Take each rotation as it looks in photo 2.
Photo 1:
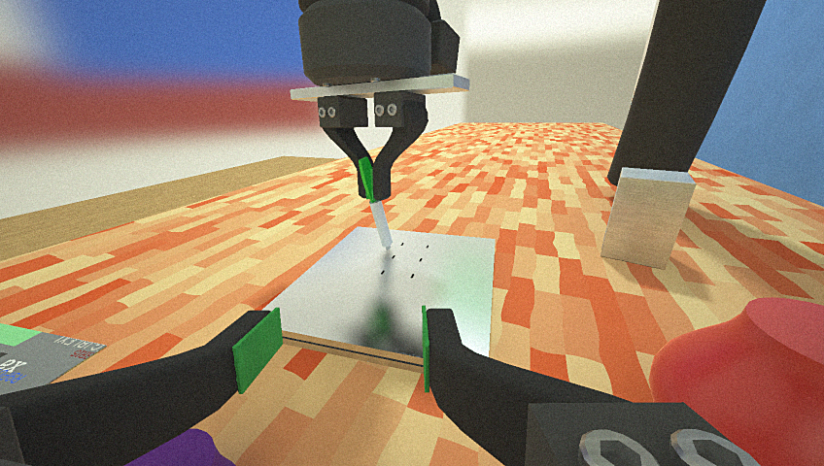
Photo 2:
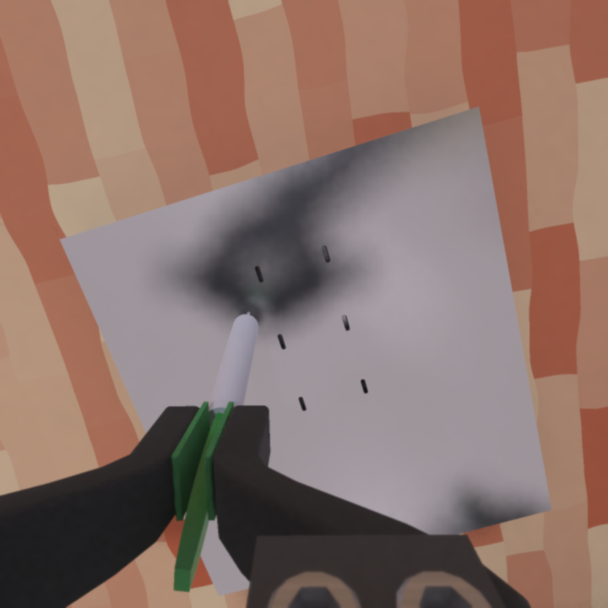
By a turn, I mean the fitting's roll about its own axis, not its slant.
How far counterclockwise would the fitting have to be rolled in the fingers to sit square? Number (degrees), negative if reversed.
11
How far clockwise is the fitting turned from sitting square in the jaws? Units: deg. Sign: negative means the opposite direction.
11
